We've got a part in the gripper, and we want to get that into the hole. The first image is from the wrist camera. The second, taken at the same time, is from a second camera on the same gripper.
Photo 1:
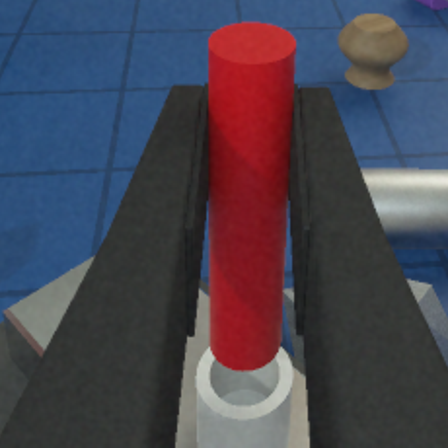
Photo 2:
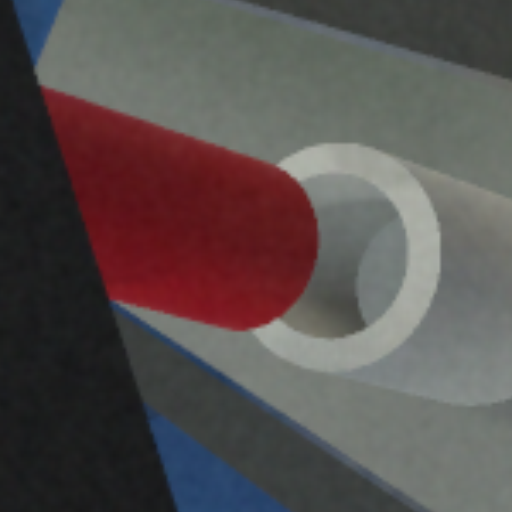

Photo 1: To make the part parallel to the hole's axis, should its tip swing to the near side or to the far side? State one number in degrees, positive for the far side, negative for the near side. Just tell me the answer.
0
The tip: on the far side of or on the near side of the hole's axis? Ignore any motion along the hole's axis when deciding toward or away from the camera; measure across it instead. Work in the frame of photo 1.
near side
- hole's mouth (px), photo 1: [244, 373]
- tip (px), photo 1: [245, 339]
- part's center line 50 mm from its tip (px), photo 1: [251, 94]
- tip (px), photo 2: [240, 243]
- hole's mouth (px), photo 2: [327, 254]
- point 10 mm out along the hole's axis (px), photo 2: [237, 226]
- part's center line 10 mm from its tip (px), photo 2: [141, 214]
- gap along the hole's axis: 10 mm
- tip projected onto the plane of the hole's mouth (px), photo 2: [331, 271]
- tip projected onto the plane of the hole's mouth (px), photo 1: [244, 380]
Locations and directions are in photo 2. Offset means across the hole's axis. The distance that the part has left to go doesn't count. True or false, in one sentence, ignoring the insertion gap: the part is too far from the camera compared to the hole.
False, it is not too far from the camera.
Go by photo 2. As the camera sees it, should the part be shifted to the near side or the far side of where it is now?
the far side
